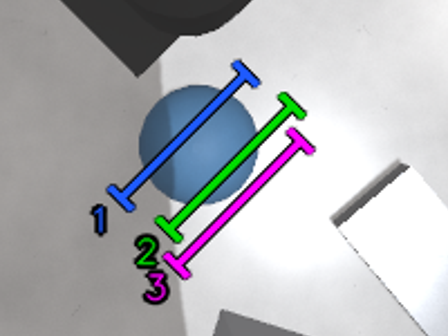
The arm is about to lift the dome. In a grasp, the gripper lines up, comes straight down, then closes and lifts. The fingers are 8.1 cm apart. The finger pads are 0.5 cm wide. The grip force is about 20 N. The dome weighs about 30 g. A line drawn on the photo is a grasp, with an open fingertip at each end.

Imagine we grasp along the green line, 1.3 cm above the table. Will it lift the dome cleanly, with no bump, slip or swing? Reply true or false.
false
